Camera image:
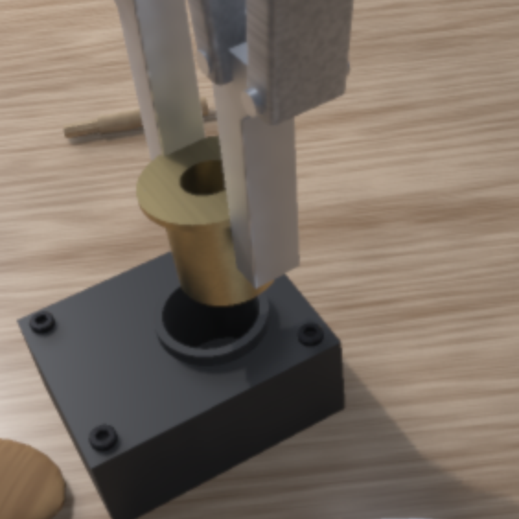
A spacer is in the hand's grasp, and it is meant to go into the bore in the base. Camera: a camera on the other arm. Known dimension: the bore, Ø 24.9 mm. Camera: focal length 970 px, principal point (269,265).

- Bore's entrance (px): (210,310)
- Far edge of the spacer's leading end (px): (222,239)
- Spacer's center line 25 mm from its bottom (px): (210,186)
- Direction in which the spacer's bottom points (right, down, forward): [0.14, 0.74, 0.66]
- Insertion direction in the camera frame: [0.09, 0.69, 0.72]
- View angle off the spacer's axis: 49°
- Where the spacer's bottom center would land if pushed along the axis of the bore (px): (237,316)
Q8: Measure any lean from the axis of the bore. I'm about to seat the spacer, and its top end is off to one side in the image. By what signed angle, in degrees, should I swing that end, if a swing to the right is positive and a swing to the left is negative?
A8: 2°
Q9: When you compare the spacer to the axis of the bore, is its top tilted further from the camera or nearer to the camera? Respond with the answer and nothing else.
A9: Further
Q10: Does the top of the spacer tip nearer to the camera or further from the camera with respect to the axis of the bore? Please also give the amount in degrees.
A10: Further, 5°
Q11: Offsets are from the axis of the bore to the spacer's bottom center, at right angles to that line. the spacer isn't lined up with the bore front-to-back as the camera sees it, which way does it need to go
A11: back, away from the camera
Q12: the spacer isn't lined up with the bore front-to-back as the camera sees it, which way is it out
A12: forward, toward the camera
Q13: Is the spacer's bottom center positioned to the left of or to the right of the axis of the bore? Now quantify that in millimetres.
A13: Right, 6.2 mm
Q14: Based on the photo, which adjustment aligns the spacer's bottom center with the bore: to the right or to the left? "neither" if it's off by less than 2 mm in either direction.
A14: Left
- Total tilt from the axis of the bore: 5°
